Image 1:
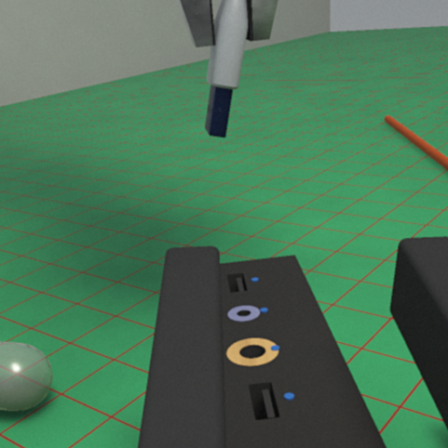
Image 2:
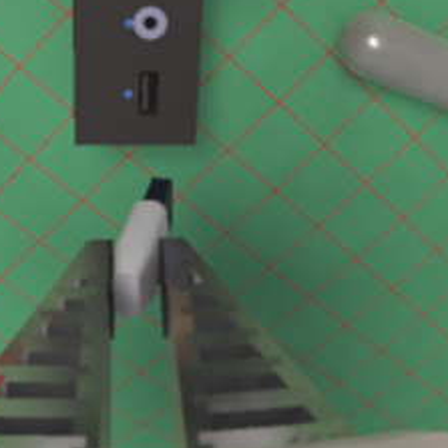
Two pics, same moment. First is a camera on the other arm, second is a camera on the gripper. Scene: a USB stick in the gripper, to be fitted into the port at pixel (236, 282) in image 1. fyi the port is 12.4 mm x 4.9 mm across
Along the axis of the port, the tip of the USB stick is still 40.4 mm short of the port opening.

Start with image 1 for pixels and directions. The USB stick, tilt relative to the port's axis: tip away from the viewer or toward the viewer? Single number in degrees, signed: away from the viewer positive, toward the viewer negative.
-3
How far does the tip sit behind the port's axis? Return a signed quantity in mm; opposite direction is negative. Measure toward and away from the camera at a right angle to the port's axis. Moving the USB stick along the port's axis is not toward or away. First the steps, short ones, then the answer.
Image 1: tip at (214, 133), port at (236, 282)
Image 2: tip at (162, 200), port at (148, 93)
Let g be the gap along the axis, d the offset away from image 1's camera, and s the offset to the right in image 1
s ≈ -2.3 mm
In image 1 it looks 40.0 mm out along the axis: 0.91 g + 0.42 d = 40.0
In image 2 it looks 23.4 mm out along the axis: 0.39 g + 0.91 d - 0.14 s = 23.4
Solving: g = 40.2 mm, d = 8.1 mm
=> 8.1
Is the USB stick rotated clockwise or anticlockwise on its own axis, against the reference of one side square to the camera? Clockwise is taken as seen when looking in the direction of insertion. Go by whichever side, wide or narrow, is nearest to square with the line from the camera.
Anticlockwise
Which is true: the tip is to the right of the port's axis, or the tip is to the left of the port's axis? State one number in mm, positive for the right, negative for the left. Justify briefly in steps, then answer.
Tip at (214, 133), port at (236, 282)
Gap along the axis ≈ 40.4 mm
Pushed straight in, it lands at (228, 271)
Its miss has a component of 7.7 px to the left
Scale that way ≈ 3.41 px/mm
Offset = 7.7 / 3.41 = 2.3 mm
=> -2.3
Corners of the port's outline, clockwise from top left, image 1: (226, 274), (243, 272), (247, 290), (230, 292)
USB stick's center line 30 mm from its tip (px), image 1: (233, 6)
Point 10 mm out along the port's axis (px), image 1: (234, 250)
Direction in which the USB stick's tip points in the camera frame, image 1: [-0.15, 0.89, 0.44]
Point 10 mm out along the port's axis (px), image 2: (149, 109)
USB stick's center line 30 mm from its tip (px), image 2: (129, 287)
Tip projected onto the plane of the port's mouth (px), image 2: (154, 122)
